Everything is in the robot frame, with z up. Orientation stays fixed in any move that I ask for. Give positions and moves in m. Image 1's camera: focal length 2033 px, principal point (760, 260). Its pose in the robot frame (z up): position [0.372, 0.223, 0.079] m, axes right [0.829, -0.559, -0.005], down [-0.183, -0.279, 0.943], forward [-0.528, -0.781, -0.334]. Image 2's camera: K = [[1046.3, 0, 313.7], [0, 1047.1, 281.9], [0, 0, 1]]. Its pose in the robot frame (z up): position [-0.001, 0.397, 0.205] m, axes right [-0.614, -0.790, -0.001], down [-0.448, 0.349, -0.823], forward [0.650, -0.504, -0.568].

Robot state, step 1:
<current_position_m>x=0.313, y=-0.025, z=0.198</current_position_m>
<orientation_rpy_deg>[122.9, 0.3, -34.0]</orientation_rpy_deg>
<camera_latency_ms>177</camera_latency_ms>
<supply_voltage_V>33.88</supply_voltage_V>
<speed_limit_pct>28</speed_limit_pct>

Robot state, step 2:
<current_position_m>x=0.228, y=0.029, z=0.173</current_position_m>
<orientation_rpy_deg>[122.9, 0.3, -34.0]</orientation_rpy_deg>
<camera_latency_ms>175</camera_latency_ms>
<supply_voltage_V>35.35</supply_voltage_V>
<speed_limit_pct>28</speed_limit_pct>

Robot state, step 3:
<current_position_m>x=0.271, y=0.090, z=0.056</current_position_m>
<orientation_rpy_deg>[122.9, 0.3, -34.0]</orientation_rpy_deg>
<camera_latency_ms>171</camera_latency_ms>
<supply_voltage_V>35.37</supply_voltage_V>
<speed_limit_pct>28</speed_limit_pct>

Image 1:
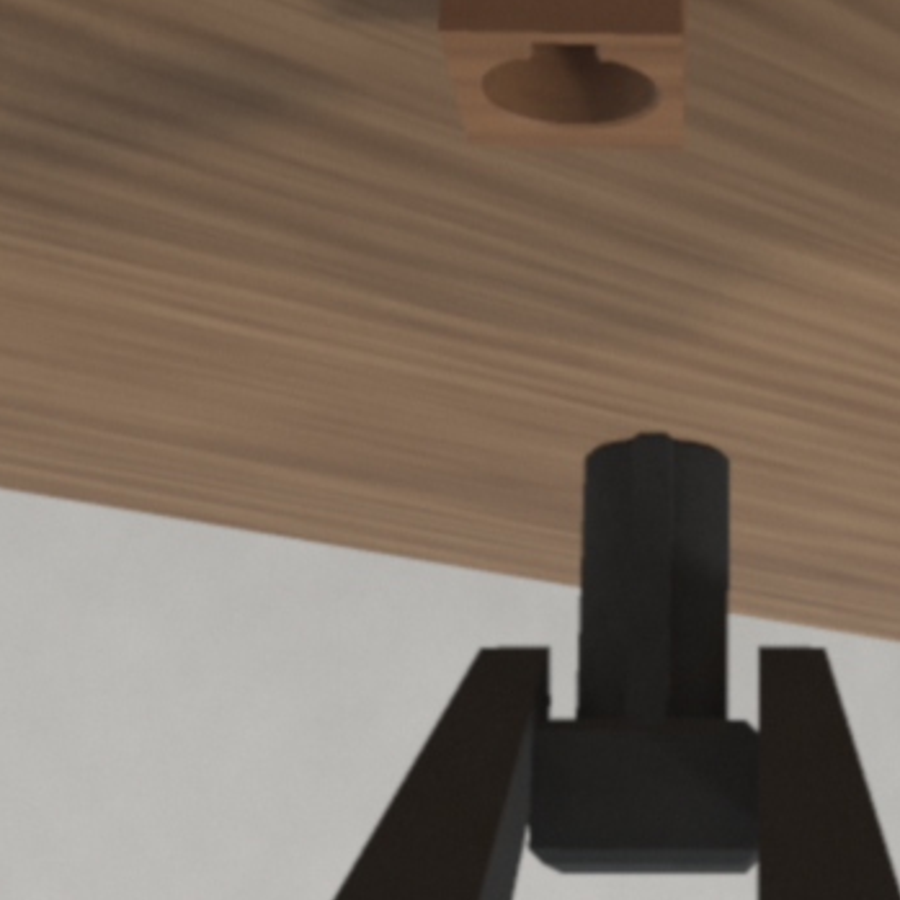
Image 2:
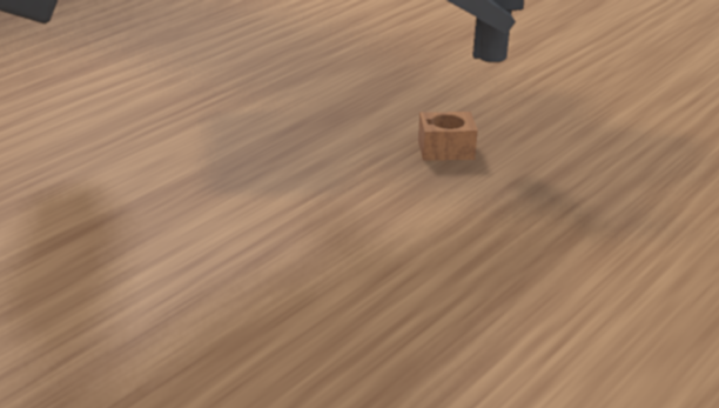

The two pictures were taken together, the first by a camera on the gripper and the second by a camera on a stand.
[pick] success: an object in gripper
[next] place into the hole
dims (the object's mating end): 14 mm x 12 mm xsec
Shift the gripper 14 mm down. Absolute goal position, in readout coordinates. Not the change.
x=0.271, y=0.090, z=0.042
